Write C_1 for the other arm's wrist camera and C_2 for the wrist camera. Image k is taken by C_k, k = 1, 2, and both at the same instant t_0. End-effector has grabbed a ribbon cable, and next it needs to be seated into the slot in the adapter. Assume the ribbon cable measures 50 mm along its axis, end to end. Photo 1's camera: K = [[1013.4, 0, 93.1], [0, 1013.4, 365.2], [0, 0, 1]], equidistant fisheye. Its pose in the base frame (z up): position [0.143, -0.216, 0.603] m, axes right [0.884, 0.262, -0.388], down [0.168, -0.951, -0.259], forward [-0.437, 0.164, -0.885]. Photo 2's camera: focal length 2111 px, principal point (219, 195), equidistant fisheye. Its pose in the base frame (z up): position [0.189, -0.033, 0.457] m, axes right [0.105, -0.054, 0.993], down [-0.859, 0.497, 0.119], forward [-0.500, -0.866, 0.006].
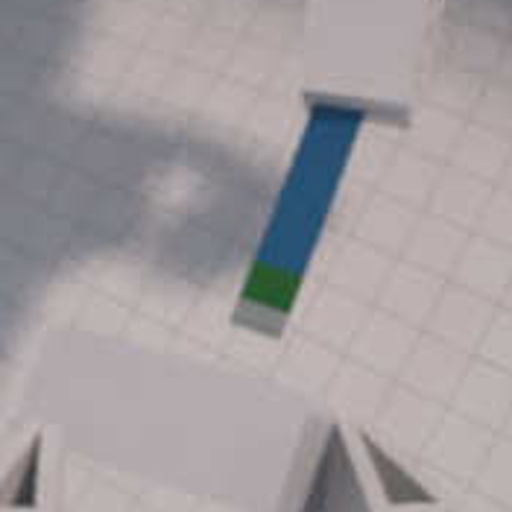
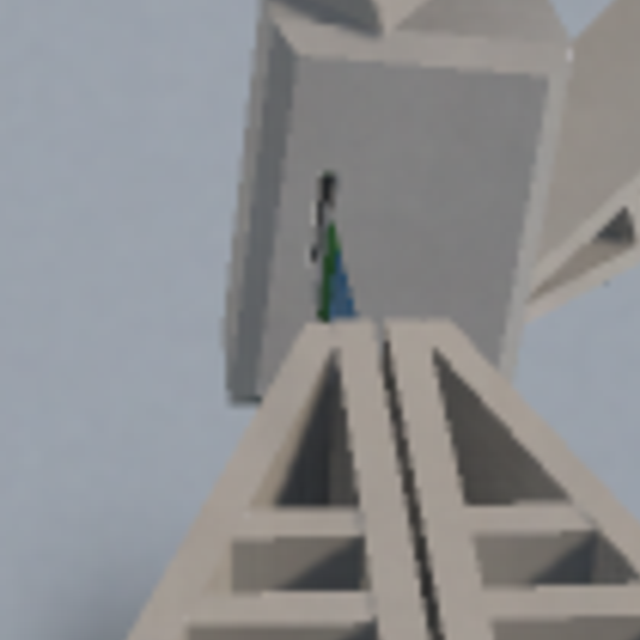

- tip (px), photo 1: (253, 331)
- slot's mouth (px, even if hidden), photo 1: (228, 382)
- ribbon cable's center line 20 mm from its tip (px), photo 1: (302, 205)
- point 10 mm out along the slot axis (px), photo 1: (249, 316)
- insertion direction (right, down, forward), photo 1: [-0.31, 0.95, -0.05]
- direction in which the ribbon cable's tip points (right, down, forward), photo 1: [-0.38, 0.93, -0.02]
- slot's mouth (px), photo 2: (322, 221)
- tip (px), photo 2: (321, 251)
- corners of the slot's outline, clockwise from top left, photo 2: (322, 174), (335, 175), (323, 267), (310, 266)
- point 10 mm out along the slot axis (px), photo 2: (332, 274)
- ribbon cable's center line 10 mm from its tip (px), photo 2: (332, 299)
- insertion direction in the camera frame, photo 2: [-0.04, -0.43, 0.90]
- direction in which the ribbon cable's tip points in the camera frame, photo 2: [-0.04, -0.35, 0.94]
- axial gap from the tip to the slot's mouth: 8 mm
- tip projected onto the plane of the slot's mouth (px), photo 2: (313, 208)
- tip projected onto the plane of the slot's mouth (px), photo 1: (237, 385)

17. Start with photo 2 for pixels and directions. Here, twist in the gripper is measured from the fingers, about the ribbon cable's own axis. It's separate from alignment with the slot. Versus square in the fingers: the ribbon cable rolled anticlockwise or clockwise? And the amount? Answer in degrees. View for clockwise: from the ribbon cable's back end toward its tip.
clockwise, 5°

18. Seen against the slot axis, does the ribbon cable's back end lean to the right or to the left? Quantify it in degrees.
right, 1°

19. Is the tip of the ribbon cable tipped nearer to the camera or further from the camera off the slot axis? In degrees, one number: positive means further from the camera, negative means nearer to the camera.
4

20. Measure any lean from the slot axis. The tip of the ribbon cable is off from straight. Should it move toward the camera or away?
toward

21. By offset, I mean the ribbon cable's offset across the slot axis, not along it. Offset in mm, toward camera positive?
1 mm

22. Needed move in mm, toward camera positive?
-1 mm

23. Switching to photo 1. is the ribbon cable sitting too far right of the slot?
yes
